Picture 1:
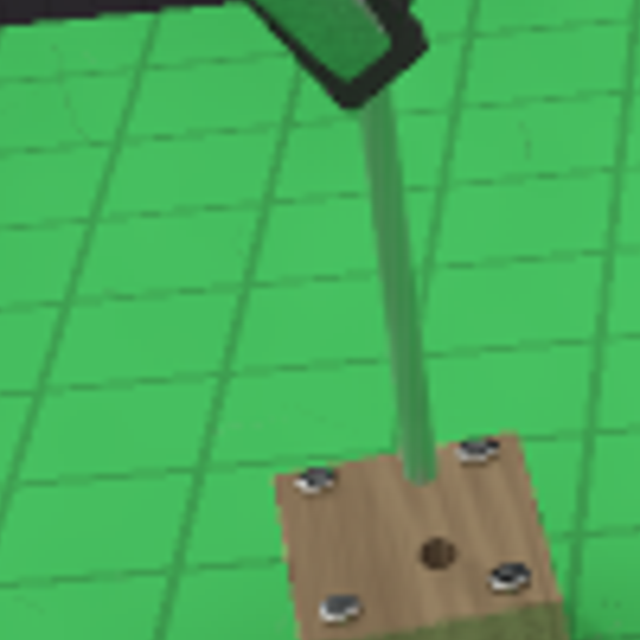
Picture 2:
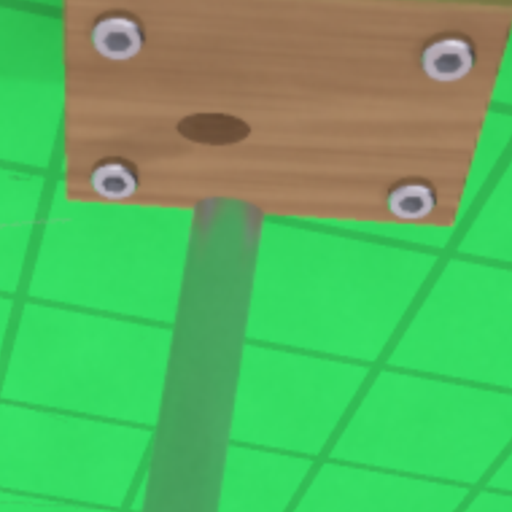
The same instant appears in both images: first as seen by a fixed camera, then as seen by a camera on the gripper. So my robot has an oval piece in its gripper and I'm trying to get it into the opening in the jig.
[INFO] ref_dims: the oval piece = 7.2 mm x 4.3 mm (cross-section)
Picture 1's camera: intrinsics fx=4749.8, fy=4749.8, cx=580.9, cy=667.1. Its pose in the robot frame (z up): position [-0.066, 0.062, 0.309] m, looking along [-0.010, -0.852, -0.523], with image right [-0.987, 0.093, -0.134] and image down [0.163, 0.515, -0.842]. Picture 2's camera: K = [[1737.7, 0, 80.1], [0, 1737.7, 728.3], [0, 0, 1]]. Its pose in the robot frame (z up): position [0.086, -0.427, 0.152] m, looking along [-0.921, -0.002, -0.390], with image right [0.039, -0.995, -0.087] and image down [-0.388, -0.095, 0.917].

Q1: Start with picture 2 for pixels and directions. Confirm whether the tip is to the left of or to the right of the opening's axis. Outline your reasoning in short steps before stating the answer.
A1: Tip at [229, 211], opening at [213, 129]
Gap along the axis ≈ 10.8 mm
Pushed straight in, it lands at [234, 128]
Its miss has a component of 21.1 px to the right
Scale that way ≈ 9.6 px/mm
Offset = 21.1 / 9.6 = 2.2 mm
Answer: right
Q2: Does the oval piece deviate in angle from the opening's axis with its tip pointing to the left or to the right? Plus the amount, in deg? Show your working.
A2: Tip at [229, 211]
30 mm back along its center line: [186, 468]
If it were straight, that would be at [212, 464]
The difference has a component of 24.8 px to the left
At about 10.49 px/mm, that's 24.8 / 10.49 = 2.4 mm
Its tail end leans asin(2.4 / 30) = 5° that way, so its tip points to the right
Answer: right, 5°
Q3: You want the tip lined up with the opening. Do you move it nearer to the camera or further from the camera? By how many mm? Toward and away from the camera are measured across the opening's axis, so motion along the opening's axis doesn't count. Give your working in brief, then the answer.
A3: Picture 2: tip at [229, 211], opening at [213, 129]
Picture 1: tip at [420, 468], opening at [438, 554]
Let g be the gap along the axis, d the offset away from picture 2's camera, and s the offset to the right in picture 2
s ≈ 2.2 mm
In picture 2 it looks 7.8 mm out along the axis: 0.74 g + 0.67 d - 0.01 s = 7.8
In picture 1 it looks -0.3 mm across the axis (right is positive): 1.0 d - 0.05 s = -0.3
Solving: g = 10.7 mm, d = -0.2 mm
Answer: further, 0.2 mm
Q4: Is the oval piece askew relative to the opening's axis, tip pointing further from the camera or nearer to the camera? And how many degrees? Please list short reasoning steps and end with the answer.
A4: If it were straight, the oval piece would be seen about 50° from end-on
It's seen about 53° from end-on
Its tail end leans 53 - 50 = 3° further from the camera, so its tip points nearer to the camera
Answer: nearer, 3°
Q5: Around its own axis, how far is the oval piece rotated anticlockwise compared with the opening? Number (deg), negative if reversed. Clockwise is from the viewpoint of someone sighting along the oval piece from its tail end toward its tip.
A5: 0
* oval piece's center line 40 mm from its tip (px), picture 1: [385, 179]
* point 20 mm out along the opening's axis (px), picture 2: [202, 285]
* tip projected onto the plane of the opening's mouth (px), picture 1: [434, 545]
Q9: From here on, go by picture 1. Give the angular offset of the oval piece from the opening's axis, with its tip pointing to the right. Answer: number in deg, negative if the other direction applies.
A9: -2
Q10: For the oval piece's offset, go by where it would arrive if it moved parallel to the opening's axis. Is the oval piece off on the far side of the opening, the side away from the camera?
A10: Yes
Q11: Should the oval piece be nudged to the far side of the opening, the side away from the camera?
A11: No
